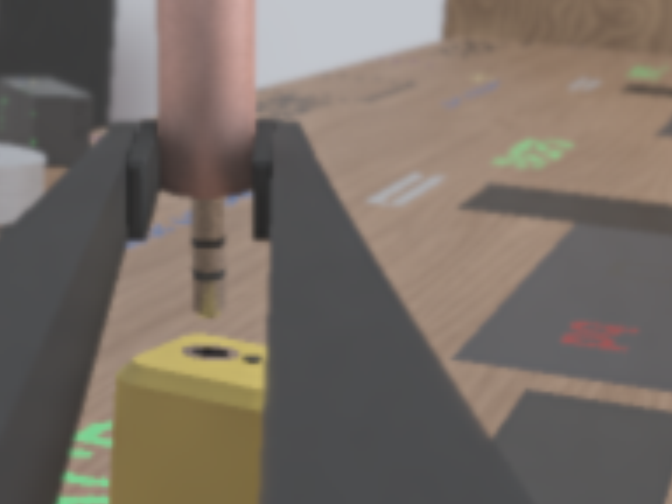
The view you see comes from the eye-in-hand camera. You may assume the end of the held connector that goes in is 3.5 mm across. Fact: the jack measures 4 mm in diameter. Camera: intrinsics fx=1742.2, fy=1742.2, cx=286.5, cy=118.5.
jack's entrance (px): (210, 352)
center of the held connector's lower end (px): (208, 314)
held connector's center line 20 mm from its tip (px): (206, 130)
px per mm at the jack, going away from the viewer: 2.5
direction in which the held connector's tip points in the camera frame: [0.00, 0.97, 0.22]
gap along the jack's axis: 3 mm
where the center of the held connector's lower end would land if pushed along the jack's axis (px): (206, 345)

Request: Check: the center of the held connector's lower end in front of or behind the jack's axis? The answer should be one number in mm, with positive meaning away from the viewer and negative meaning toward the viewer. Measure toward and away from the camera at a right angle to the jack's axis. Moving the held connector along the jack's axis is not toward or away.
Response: 3

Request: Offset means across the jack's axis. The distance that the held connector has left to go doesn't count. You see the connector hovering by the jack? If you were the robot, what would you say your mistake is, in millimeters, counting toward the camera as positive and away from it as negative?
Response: -3 mm

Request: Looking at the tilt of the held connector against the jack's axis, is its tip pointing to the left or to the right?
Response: right

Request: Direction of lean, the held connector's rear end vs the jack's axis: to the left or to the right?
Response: left

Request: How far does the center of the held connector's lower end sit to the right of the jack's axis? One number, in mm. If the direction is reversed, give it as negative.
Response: 0

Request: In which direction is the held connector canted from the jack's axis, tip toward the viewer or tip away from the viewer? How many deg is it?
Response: away, 5°

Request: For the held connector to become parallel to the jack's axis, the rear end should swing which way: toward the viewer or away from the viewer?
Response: away
